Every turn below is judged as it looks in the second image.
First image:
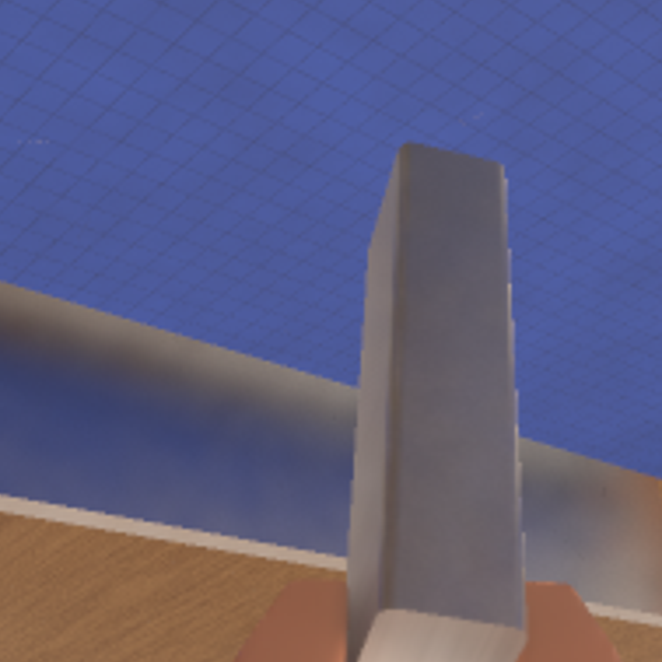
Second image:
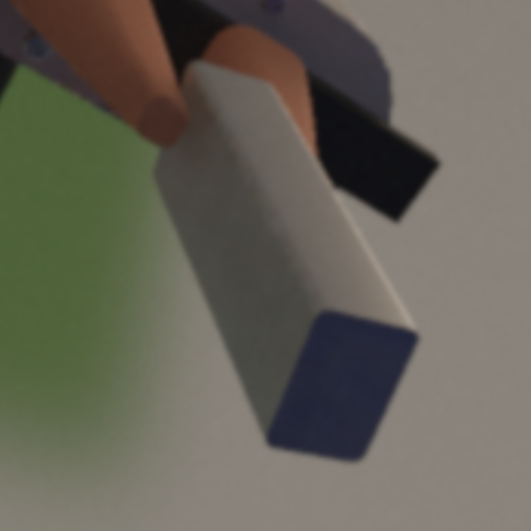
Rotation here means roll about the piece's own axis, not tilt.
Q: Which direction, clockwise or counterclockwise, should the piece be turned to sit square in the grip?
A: Clockwise

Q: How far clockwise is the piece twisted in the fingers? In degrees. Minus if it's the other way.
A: -14
